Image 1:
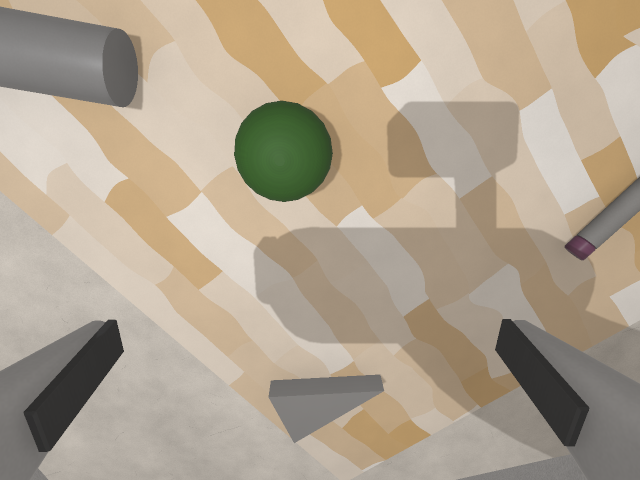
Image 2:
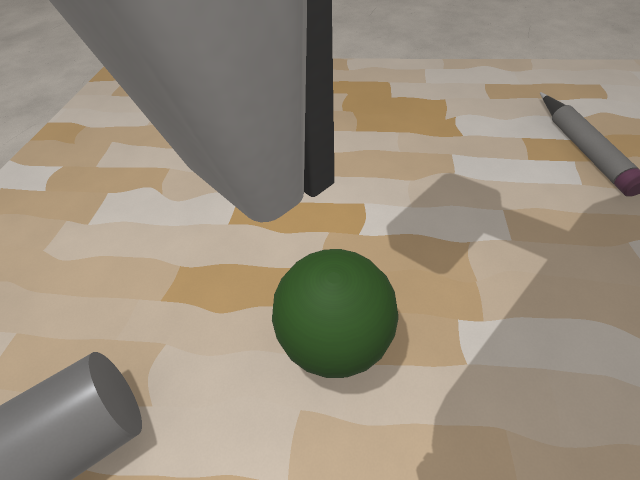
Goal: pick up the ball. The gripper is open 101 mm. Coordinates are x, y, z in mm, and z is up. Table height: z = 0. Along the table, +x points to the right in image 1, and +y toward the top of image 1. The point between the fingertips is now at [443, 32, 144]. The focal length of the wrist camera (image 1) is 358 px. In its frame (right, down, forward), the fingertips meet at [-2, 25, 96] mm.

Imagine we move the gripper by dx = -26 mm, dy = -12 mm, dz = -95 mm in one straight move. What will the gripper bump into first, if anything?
Nothing
